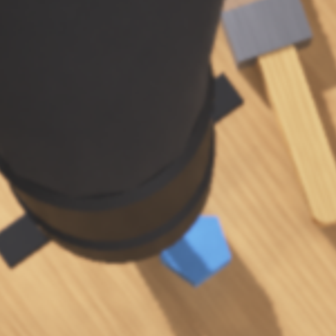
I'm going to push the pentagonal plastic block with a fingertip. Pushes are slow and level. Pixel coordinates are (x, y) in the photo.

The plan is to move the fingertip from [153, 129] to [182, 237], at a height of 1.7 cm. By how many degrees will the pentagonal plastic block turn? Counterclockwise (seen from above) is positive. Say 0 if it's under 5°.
22
